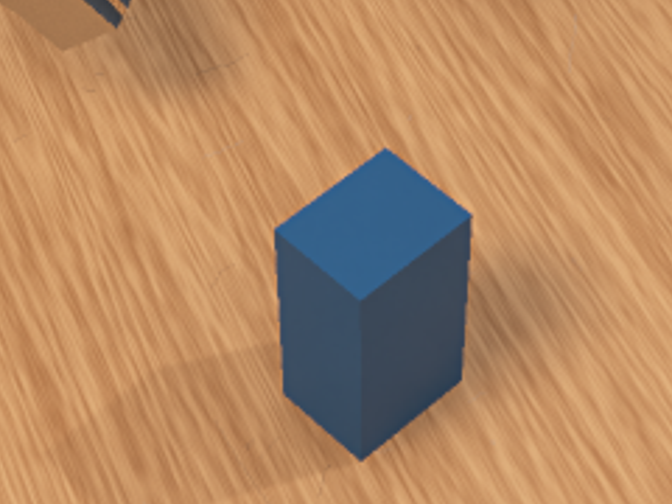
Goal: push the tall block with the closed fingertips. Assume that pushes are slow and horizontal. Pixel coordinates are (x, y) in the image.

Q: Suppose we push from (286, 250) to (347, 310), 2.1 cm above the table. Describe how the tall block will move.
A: It slides along with almost no turn.
